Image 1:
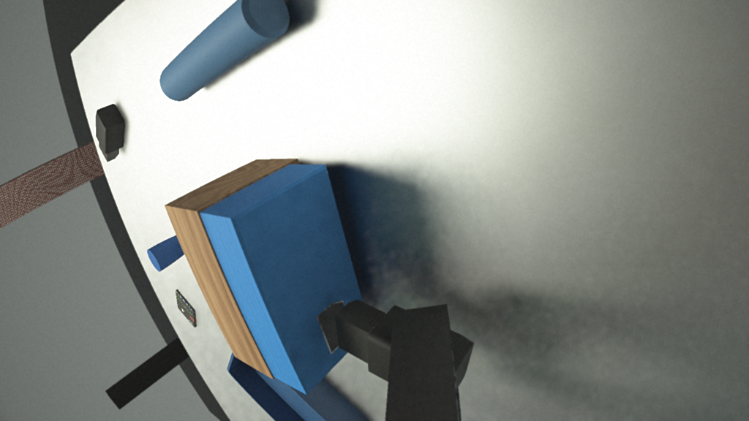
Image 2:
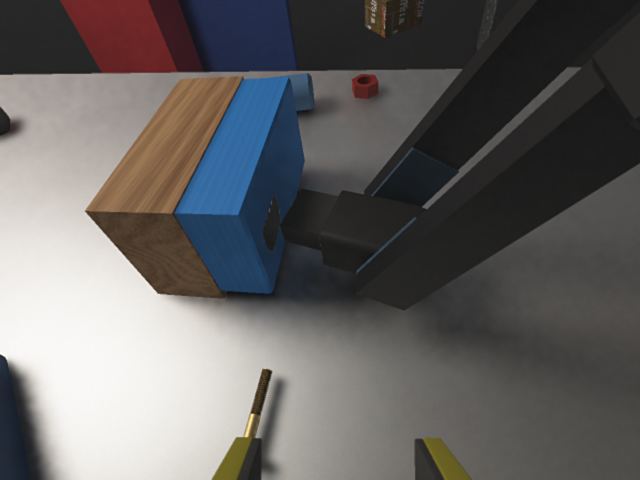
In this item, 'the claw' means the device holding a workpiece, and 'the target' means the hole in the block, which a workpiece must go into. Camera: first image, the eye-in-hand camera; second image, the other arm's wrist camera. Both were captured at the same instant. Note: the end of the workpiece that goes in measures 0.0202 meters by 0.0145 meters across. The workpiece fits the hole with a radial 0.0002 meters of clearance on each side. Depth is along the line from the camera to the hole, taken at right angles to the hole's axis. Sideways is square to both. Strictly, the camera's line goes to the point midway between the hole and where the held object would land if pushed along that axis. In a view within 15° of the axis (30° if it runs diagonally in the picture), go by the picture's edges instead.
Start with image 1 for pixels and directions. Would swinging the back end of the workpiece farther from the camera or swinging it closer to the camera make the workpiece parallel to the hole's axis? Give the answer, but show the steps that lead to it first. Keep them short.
If it were straight, the workpiece would be seen about 53° from end-on
It's seen about 64° from end-on
Its back end leans 64 - 53 = 11° farther from the camera, so its leading end points closer to the camera
=> Closer
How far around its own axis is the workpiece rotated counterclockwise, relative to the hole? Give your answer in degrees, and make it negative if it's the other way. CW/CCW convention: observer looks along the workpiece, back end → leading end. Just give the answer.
+1
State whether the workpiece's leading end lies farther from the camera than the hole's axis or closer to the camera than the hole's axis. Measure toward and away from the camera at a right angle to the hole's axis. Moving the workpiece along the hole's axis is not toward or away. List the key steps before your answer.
Image 1: leading end at (347, 321), hole at (336, 324)
Image 2: leading end at (293, 218), hole at (272, 226)
Let g be the gap along the axis, d the offset away from image 1's camera, and s the offset downward in image 1
s ≈ -3.1 mm
In image 1 it looks 3.9 mm out along the axis: 0.78 g + 0.63 d + 0.01 s = 3.9
In image 2 it looks -3.4 mm across the axis (down is positive): 1.0 d - 0.02 s = -3.4
Solving: g = 7.8 mm, d = -3.5 mm
=> Closer
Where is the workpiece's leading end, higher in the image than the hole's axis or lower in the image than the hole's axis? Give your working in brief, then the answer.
Leading end at (347, 321), hole at (336, 324)
Gap along the axis ≈ 7.7 mm
Pushed straight in, it lands at (333, 316)
Its miss has a component of 7.1 px up in the image
Scale that way ≈ 2.31 px/mm
Offset = 7.1 / 2.31 = 3.1 mm
=> Higher
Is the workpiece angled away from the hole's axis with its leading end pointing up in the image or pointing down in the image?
Up
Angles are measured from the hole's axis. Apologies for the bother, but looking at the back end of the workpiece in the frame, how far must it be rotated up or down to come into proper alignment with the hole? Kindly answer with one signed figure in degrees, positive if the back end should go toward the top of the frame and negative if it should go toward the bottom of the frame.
+9°
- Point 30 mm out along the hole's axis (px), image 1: (393, 343)
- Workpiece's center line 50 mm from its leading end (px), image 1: (456, 375)
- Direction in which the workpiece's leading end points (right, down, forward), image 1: [-0.83, -0.30, 0.48]
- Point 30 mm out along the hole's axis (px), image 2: (348, 228)
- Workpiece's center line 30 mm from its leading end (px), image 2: (365, 235)
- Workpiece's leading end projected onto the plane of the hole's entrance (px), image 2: (275, 217)
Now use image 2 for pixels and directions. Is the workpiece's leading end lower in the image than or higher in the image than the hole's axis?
Higher
